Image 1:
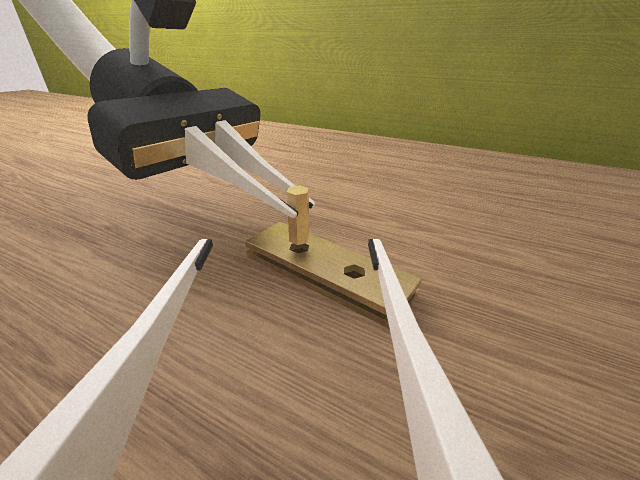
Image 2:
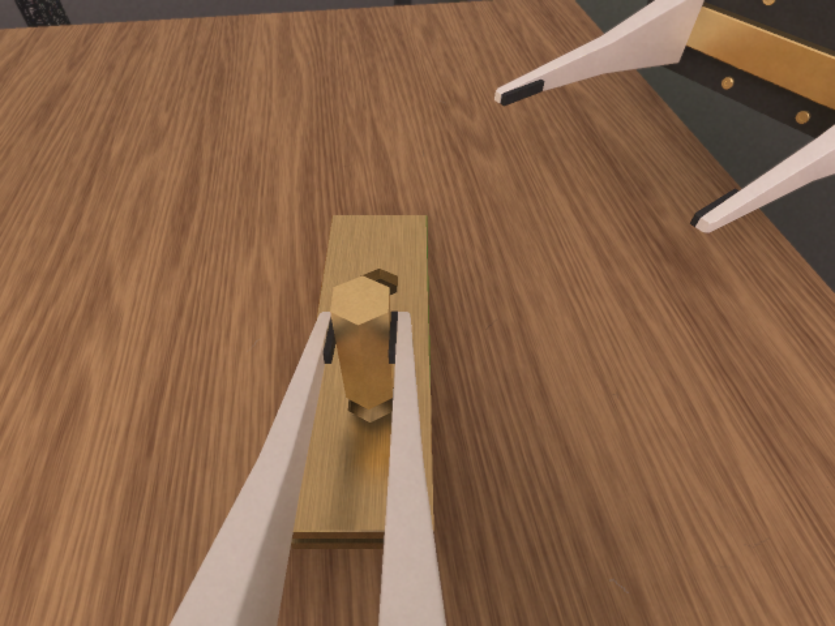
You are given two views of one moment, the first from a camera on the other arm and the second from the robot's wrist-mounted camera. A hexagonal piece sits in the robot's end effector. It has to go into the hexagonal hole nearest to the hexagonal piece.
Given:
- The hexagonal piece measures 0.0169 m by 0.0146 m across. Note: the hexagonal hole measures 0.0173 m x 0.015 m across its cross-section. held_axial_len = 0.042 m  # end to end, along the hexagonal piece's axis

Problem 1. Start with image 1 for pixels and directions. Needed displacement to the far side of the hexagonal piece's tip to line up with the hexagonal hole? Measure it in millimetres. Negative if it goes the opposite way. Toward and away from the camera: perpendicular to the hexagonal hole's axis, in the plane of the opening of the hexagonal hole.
0
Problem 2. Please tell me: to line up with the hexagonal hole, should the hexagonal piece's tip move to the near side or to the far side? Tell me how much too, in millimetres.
0 mm
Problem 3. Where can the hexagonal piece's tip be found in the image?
(299, 239)
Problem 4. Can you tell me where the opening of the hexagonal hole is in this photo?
(299, 247)
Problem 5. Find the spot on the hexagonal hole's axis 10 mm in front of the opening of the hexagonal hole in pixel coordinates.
(299, 236)
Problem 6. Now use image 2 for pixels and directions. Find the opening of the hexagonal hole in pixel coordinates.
(371, 399)
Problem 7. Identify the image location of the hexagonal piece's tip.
(370, 386)
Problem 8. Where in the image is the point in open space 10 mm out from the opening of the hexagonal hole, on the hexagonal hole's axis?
(369, 382)
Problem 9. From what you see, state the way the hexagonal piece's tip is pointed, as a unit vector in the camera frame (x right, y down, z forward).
[-0.01, 0.64, 0.77]
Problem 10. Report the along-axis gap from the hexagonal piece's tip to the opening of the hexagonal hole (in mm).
8 mm
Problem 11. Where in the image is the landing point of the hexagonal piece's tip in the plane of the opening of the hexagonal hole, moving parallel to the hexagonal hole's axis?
(371, 398)
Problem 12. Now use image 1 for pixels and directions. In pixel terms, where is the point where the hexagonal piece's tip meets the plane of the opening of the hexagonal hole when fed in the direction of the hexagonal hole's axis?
(299, 247)
